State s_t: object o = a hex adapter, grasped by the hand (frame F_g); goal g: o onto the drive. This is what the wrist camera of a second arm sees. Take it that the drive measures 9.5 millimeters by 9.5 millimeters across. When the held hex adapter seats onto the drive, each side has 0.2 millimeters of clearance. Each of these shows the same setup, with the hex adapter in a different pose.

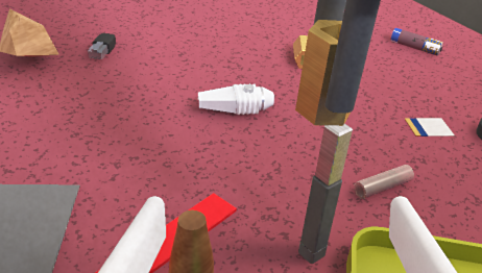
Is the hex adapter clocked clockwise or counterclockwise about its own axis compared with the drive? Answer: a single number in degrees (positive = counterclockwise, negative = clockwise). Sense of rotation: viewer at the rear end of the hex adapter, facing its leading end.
-3
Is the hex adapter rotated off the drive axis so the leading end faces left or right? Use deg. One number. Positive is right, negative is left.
-1
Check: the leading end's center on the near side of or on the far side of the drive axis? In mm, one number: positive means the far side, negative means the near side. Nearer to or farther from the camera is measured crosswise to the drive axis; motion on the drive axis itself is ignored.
-33.7
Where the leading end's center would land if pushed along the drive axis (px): (312, 168)

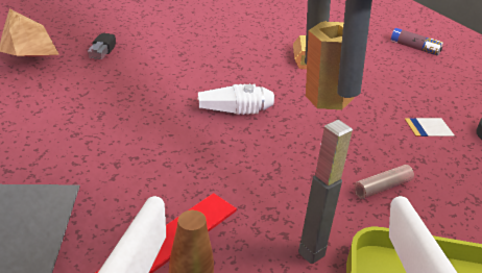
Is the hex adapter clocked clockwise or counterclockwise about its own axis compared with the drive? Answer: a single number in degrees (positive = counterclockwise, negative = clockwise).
-15
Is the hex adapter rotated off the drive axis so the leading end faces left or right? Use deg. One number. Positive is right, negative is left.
+5
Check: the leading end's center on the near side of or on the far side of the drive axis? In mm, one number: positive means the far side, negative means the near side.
+1.1
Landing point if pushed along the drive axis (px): (324, 122)

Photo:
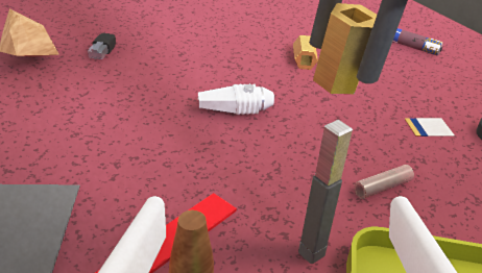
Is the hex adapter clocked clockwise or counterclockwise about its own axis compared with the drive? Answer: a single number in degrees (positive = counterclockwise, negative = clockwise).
+2
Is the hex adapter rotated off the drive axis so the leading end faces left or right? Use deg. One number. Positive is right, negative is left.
-5
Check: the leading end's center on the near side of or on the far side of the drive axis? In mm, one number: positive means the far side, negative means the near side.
+1.5
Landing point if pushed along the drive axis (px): (327, 122)

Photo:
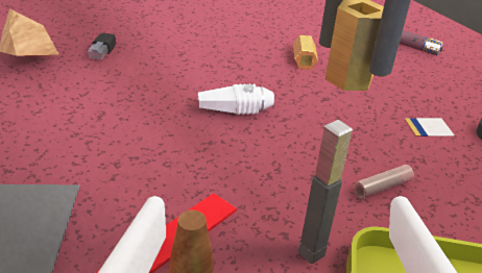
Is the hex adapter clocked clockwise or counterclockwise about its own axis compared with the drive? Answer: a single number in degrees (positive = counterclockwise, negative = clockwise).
0
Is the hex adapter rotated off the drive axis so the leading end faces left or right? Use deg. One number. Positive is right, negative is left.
0
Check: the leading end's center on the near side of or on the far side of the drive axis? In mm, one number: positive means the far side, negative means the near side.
0.0
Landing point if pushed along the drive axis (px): (338, 126)

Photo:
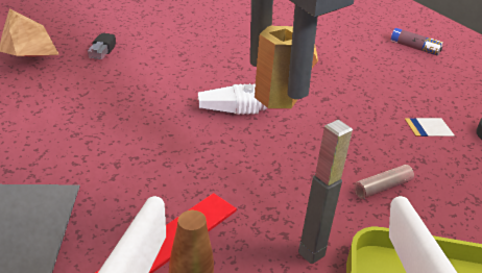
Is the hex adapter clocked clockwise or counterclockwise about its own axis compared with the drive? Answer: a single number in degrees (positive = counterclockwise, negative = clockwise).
-2
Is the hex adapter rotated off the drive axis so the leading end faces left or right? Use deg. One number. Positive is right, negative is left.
0
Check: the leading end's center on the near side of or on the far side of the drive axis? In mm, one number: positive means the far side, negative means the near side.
+8.2
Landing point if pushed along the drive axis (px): (275, 106)

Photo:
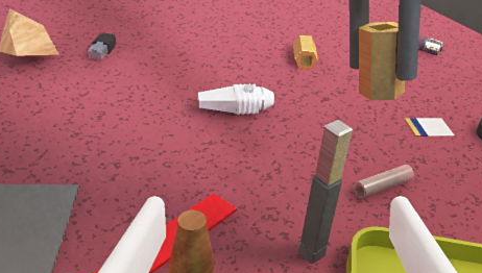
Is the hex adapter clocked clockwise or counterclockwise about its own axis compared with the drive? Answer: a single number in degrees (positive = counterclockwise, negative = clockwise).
-19
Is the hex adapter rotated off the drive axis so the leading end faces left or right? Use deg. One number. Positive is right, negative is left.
+12
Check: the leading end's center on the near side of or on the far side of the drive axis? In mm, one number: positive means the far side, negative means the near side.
+23.3
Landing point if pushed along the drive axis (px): (377, 108)

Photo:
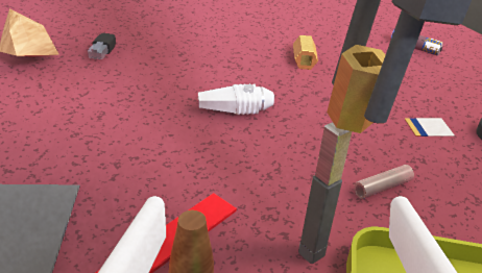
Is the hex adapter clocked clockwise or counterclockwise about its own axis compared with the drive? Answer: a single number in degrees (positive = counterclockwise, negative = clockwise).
-21
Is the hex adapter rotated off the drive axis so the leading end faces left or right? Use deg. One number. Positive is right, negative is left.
-3
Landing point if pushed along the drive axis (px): (347, 127)

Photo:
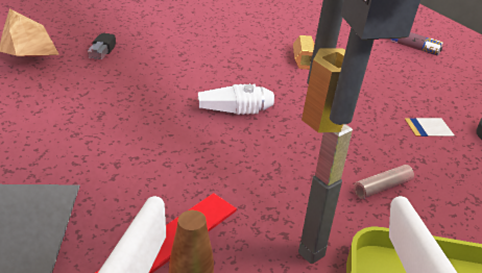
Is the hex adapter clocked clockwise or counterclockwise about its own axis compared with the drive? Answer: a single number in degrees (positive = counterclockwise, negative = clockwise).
+1
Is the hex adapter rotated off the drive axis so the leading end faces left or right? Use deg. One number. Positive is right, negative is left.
-2
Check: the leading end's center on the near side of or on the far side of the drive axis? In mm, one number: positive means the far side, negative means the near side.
+1.5
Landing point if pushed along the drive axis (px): (323, 121)
